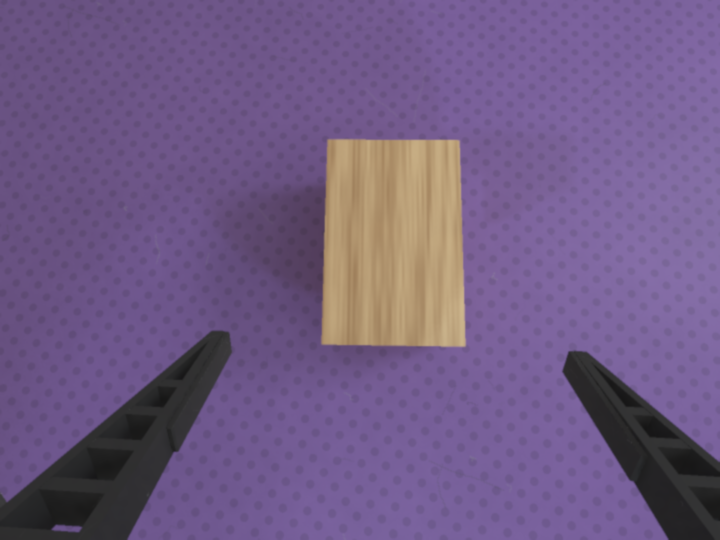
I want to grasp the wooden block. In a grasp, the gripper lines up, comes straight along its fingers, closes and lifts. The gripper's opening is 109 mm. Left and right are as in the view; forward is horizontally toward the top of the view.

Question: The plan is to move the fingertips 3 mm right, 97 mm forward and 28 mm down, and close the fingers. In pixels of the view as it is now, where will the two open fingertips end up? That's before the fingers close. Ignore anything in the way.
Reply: (270, 116) and (521, 127)

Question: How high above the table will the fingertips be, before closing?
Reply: 56 mm

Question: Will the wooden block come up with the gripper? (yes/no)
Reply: no
